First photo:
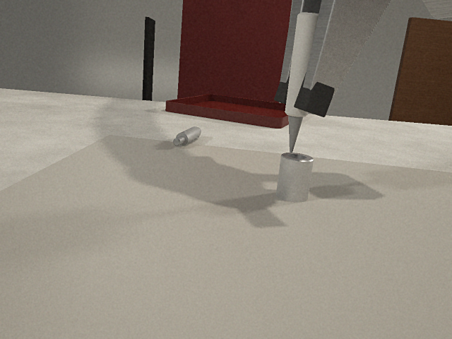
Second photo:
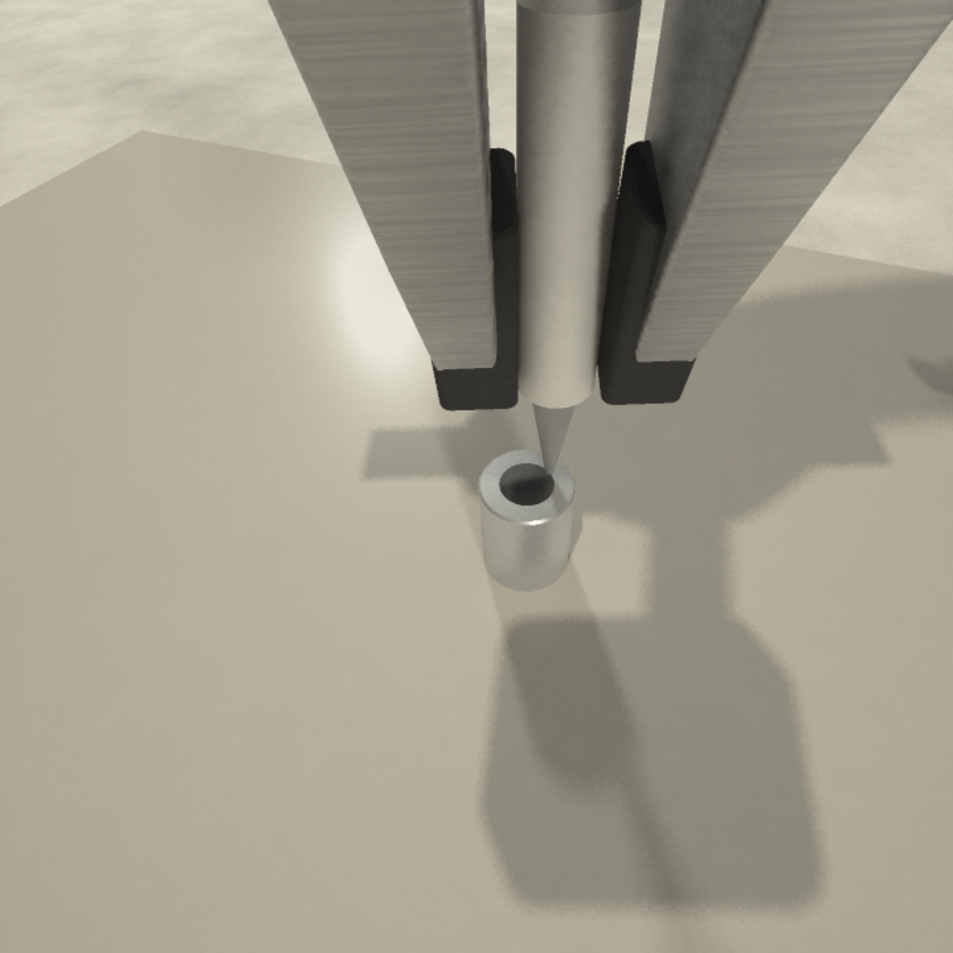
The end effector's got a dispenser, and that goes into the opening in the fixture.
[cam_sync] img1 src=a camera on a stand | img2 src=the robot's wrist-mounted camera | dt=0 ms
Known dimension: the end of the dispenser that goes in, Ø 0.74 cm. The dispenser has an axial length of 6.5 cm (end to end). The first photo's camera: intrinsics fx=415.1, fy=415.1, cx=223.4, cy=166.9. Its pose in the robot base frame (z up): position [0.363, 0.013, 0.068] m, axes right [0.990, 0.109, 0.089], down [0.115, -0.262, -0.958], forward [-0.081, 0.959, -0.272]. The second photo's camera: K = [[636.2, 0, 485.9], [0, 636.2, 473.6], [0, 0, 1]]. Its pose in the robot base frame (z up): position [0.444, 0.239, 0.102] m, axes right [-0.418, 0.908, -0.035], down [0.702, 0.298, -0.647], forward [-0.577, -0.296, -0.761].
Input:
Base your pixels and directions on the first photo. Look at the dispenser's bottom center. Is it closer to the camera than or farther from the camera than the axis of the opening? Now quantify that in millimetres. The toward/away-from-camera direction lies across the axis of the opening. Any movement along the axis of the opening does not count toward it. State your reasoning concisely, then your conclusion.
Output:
The first photo: bottom at (291, 152), opening at (297, 156)
The second photo: bottom at (549, 471), opening at (526, 483)
Let g be the gap along the axis, d the offset away from the first photo's camera, and s the offset to the right in the first photo
s ≈ -3.4 mm
In the first photo it looks 1.6 mm out along the axis: 0.97 g + 0.23 d = 1.6
In the second photo it looks 3.7 mm across the axis (right is positive): 0.9 d - 0.44 s = 3.7
Solving: g = 1.1 mm, d = 2.4 mm
Final answer: farther, 2.4 mm
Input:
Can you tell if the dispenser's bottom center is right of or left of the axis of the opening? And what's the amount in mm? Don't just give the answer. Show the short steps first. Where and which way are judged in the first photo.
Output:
Bottom at (291, 152), opening at (297, 156)
Gap along the axis ≈ 1.1 mm
Pushed straight in, it lands at (290, 154)
Its miss has a component of 6.9 px left
Scale that way ≈ 2.04 px/mm
Offset = 6.9 / 2.04 = 3.4 mm
Final answer: left, 3.4 mm
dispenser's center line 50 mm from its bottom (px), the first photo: (305, 48)
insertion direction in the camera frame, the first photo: [-0.09, 0.96, 0.27]
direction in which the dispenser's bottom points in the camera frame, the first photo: [-0.09, 0.96, 0.27]
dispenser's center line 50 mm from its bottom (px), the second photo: (568, 162)
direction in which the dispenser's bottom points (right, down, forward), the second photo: [0.04, 0.65, 0.76]
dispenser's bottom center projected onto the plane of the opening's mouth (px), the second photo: (549, 475)
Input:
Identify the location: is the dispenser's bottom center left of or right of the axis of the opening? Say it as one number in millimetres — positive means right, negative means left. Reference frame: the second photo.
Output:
3.7
